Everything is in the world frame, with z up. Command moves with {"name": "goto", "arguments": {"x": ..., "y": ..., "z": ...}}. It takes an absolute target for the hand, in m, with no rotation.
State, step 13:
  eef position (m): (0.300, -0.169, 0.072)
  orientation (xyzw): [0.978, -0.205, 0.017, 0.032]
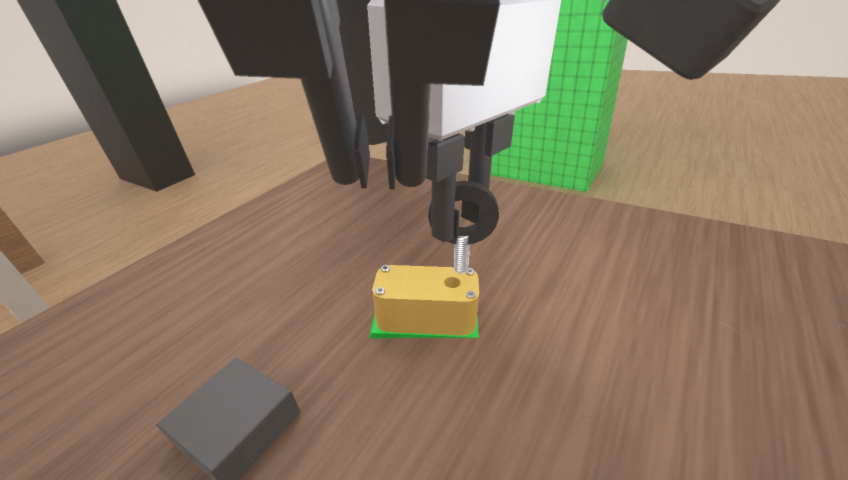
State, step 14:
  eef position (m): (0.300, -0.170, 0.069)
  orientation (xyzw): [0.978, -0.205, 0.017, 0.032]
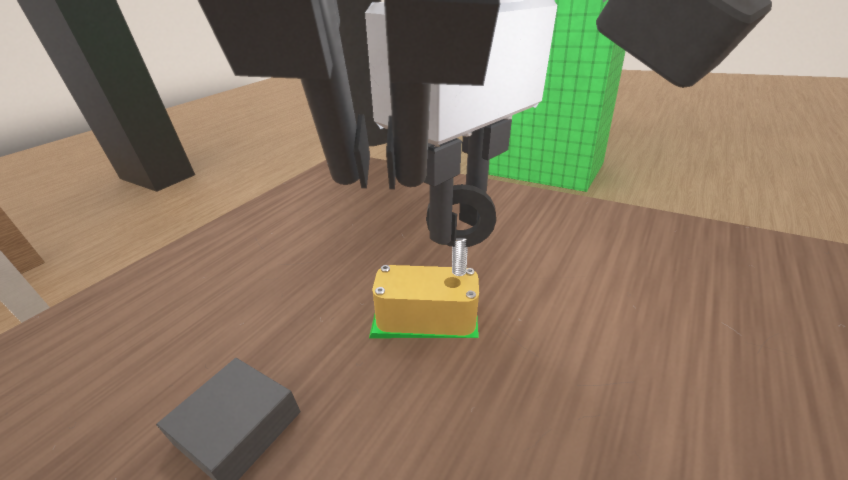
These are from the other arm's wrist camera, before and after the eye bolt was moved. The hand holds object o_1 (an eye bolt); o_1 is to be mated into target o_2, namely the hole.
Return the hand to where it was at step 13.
{"name": "goto", "arguments": {"x": 0.300, "y": -0.169, "z": 0.072}}
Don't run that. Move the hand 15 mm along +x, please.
{"name": "goto", "arguments": {"x": 0.315, "y": -0.170, "z": 0.069}}
